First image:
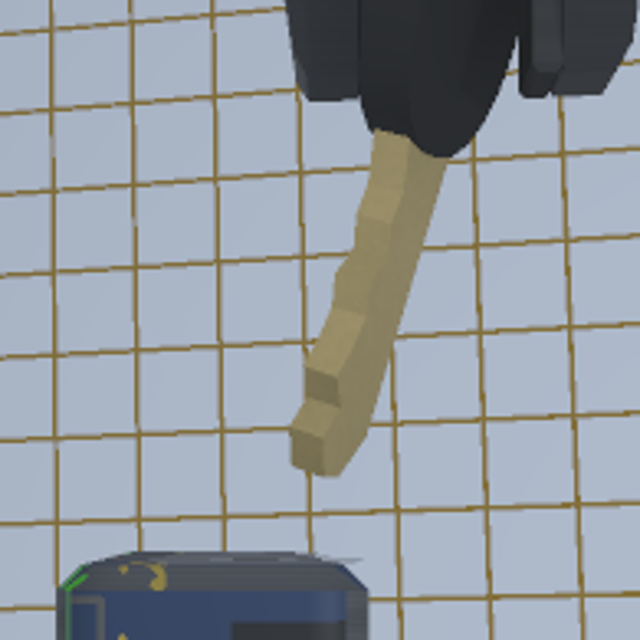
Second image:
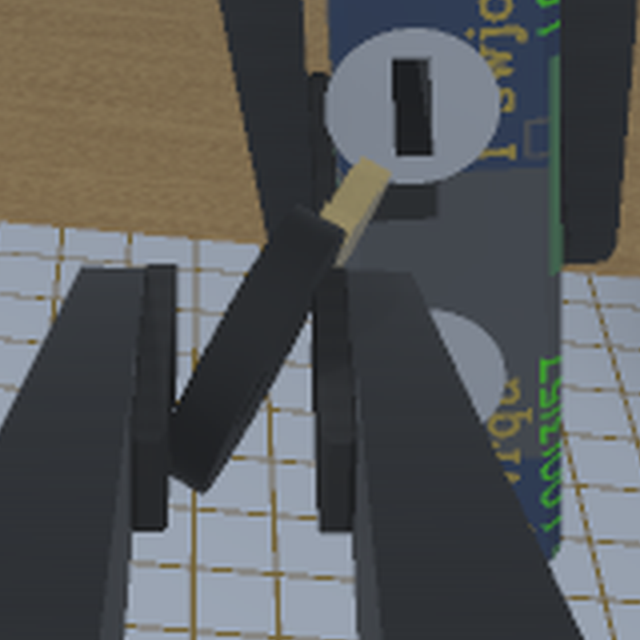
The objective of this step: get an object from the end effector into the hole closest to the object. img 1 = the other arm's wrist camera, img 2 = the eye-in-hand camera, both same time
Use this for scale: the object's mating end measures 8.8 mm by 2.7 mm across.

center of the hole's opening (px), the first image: [255, 561]
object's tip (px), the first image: [315, 471]
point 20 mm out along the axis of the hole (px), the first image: [255, 274]
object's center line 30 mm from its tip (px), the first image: [436, 58]
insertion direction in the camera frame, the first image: [0.00, 1.00, -0.03]
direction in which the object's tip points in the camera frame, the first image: [-0.27, 0.95, 0.17]
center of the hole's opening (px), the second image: [412, 107]
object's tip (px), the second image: [366, 190]
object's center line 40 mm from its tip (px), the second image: [221, 389]
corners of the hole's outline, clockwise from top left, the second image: [391, 58], [430, 56], [433, 154], [395, 157]
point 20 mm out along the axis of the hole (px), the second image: [431, 231]
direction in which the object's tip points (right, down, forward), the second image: [0.29, -0.20, 0.94]
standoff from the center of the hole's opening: 6.4 mm
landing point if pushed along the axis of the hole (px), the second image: [362, 153]
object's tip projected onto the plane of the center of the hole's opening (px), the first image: [315, 560]

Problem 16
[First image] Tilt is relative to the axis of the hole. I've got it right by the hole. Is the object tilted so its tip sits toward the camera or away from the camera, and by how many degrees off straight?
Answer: Tip away from the camera, 11°

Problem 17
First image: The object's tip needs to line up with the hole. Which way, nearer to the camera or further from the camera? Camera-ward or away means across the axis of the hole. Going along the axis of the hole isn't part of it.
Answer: nearer

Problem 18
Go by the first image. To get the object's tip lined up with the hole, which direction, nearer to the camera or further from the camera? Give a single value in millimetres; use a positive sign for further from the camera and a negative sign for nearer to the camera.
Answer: -4.3

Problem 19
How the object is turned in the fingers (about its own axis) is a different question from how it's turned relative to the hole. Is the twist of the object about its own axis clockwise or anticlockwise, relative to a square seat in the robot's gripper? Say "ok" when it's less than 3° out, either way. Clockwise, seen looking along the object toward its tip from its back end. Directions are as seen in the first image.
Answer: clockwise

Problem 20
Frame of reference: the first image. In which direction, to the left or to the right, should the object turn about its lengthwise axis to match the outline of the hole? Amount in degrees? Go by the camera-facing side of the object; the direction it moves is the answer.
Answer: right, 27°

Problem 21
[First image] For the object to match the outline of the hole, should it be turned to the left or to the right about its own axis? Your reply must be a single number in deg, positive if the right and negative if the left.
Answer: 27

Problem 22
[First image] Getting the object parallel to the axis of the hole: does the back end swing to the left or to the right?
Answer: left

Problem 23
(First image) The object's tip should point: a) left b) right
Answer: b
